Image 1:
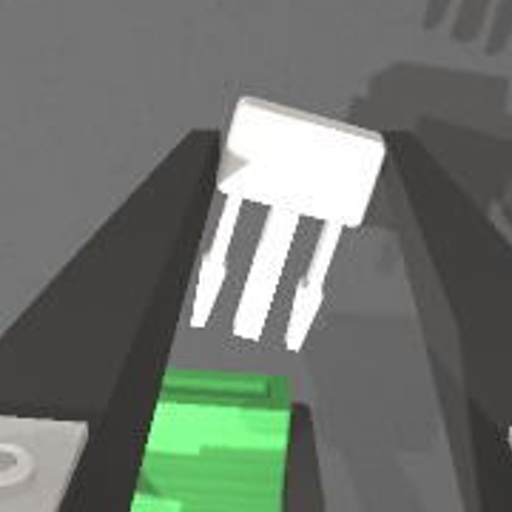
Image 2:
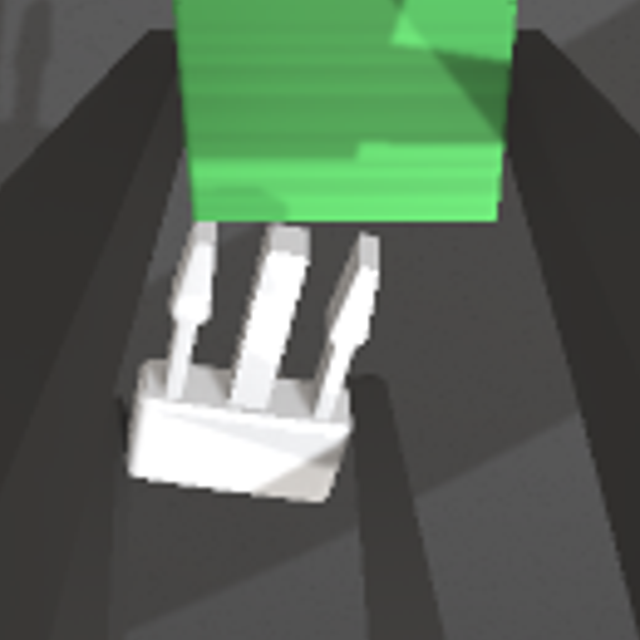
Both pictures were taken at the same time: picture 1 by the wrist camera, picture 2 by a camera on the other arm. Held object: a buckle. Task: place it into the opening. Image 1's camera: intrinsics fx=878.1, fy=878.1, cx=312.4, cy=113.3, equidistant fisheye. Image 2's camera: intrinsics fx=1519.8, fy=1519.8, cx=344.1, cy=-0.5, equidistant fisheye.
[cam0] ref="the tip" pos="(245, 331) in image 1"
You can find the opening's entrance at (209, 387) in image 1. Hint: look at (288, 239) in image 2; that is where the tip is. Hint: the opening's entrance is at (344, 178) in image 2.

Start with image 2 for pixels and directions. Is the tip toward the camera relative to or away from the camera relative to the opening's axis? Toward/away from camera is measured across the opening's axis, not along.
Away
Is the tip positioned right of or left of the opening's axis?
Left
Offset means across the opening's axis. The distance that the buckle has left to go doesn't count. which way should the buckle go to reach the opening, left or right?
right
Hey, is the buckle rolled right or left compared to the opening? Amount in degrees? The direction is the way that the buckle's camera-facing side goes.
0.3° left
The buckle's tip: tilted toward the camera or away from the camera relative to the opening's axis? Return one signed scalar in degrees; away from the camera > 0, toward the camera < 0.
1.9
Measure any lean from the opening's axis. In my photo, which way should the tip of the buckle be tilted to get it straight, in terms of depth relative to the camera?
Toward the camera
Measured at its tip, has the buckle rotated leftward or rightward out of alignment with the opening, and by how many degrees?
Rightward, 12.0°
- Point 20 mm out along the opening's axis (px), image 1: (213, 301)
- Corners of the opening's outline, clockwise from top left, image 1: (149, 375), (270, 383), (271, 399), (146, 391)
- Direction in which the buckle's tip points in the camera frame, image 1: [-0.30, 0.92, 0.24]
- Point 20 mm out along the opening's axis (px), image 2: (344, 296)
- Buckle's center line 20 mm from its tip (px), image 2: (259, 348)
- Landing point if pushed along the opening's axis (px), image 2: (285, 163)
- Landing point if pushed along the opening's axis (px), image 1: (241, 383)
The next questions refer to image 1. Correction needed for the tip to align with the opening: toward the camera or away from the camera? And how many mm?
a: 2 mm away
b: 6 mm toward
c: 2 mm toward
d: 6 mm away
c
